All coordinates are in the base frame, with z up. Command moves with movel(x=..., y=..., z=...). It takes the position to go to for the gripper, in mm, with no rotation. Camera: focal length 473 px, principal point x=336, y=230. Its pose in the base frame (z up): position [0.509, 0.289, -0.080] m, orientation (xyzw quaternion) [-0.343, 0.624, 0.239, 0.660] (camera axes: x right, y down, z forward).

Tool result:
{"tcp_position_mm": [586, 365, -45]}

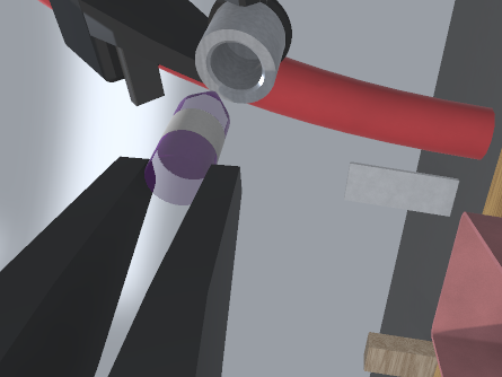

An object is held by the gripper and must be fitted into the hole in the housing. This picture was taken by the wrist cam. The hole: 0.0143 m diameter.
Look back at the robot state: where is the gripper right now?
[586, 365, -45]

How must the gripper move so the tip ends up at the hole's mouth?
movel(x=590, y=358, z=-51)
